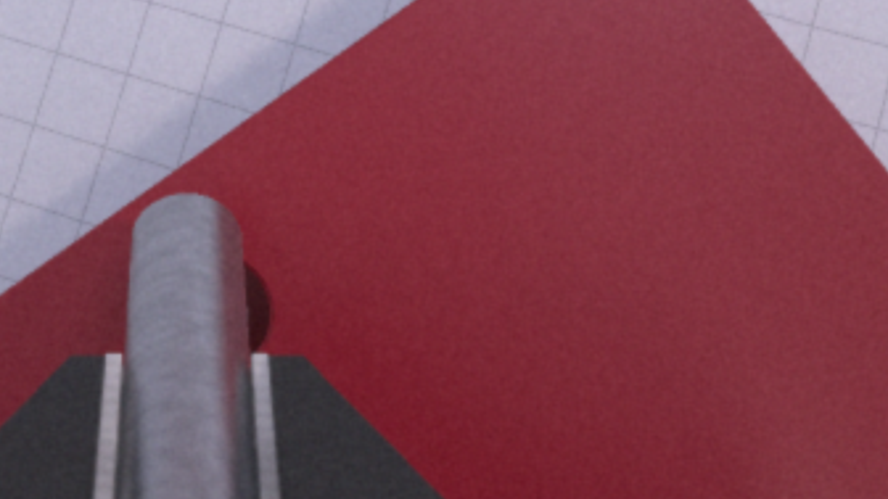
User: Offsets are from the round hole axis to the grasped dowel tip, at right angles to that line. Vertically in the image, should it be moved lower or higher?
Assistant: Lower
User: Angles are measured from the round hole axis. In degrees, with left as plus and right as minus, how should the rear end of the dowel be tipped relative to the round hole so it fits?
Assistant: +7.3°
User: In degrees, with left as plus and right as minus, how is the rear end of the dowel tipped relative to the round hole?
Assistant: -7.3°
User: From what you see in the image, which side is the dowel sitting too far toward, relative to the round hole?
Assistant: The left
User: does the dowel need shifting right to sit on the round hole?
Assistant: yes
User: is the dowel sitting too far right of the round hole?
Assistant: no
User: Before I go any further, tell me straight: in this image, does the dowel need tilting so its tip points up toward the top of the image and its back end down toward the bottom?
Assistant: No
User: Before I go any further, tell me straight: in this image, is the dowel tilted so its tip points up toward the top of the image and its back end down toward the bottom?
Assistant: Yes
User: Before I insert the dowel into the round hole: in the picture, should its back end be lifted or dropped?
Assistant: Lifted
